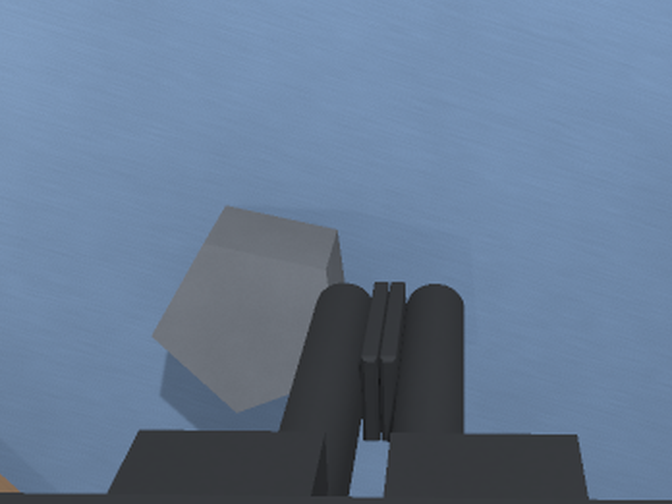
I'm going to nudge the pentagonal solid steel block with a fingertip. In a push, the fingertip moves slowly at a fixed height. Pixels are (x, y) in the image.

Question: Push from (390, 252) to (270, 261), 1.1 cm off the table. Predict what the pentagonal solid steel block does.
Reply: It slides, and turns counterclockwise by about 30° (seen from above).

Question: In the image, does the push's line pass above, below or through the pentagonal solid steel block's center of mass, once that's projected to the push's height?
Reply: Above it
